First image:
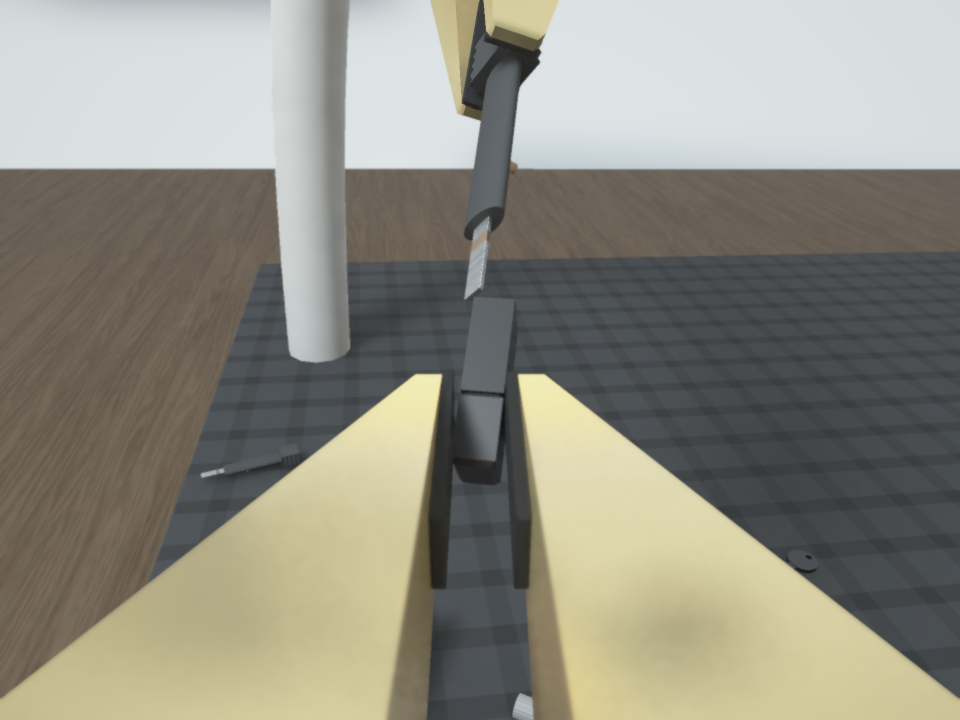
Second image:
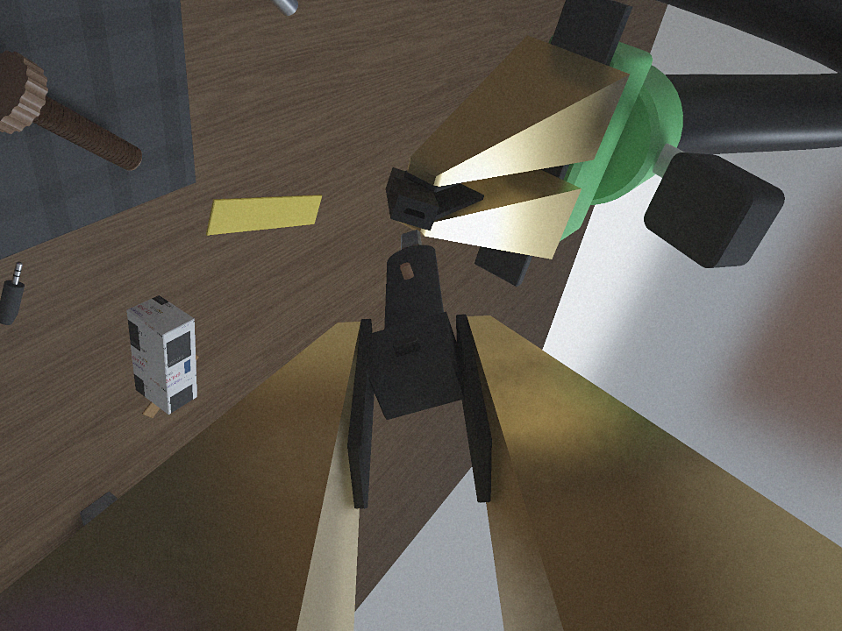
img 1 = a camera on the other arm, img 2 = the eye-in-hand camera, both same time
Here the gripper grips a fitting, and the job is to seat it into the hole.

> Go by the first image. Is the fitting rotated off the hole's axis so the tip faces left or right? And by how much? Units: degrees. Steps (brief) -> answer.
Tip at (474, 294)
50 mm back along its center line: (501, 94)
If it were straight, that would be at (505, 82)
The difference has a component of 3.2 px left
At about 4.89 px/mm, that's 3.2 / 4.89 = 0.7 mm
Its back end leans asin(0.7 / 50) = 1° that way, so its tip points right
Answer: 1 degree right
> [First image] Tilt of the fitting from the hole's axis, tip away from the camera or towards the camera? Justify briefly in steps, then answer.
Tip at (474, 294)
50 mm back along its center line: (501, 94)
If it were straight, that would be at (505, 82)
The difference has a component of 11.9 px away from the camera
At about 3.73 px/mm, that's 11.9 / 3.73 = 3.2 mm
Its back end leans asin(3.2 / 50) = 4° that way, so its tip points towards the camera
Answer: Towards
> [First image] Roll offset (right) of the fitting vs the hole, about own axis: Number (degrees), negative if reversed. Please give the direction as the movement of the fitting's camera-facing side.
37
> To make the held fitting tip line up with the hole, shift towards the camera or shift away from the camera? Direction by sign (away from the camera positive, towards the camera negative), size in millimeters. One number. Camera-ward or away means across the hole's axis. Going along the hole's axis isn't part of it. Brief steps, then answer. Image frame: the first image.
The first image: tip at (474, 294), hole at (496, 314)
The second image: tip at (409, 233), hole at (414, 213)
Let g be the gap along the axis, d the offset away from the first image's camera, and s the offset to the right in the first image
s ≈ -4.3 mm
In the first image it looks 2.9 mm out along the axis: 0.88 g - 0.48 d - 0.01 s = 2.9
In the second image it looks -2.6 mm across the axis (right is positive): -0.91 d + 0.43 s = -2.6
Solving: g = 3.7 mm, d = 0.8 mm
Answer: -0.8
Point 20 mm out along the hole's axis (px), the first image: (509, 218)
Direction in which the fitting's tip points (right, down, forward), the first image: [-0.11, 0.87, -0.48]
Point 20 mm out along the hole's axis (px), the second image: (422, 240)
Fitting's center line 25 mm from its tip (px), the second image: (411, 273)
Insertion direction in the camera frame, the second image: [-0.10, -0.46, 0.88]
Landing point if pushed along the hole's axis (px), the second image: (408, 228)
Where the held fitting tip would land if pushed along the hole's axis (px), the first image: (471, 313)
